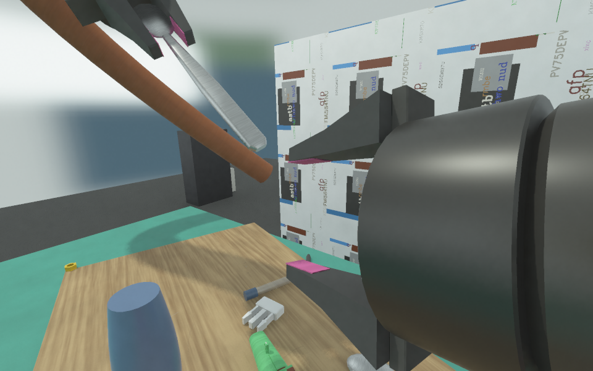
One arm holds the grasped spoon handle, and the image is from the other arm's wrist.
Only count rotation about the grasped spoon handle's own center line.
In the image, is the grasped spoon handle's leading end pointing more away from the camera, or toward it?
Toward
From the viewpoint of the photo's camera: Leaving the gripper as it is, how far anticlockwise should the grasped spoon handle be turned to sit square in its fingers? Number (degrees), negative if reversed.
4
